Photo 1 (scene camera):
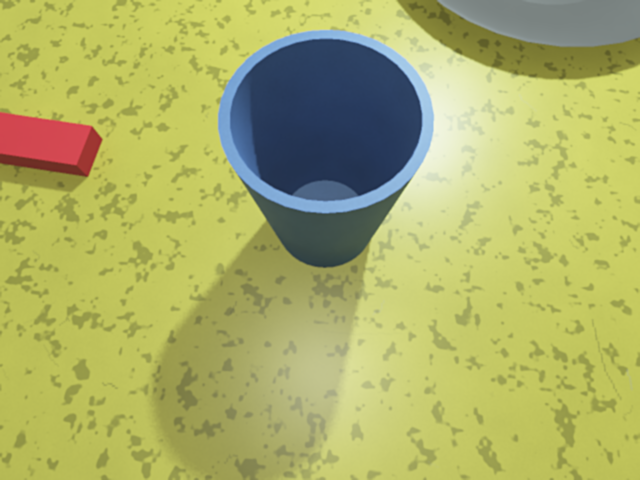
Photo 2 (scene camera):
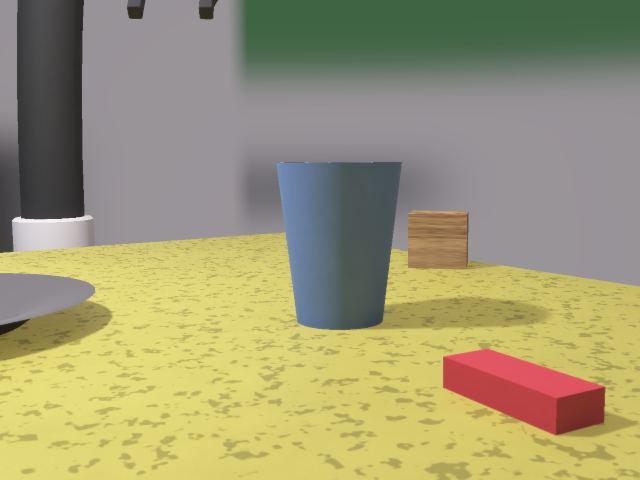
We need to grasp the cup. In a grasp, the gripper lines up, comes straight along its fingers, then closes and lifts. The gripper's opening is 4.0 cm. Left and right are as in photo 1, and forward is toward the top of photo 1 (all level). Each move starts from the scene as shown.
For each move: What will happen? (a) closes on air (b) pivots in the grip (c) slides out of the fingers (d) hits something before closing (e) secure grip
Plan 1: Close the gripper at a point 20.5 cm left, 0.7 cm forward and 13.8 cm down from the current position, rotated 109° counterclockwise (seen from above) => d
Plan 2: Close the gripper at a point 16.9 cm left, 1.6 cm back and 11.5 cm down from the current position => d
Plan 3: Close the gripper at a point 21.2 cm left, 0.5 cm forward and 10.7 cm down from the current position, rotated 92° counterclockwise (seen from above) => e
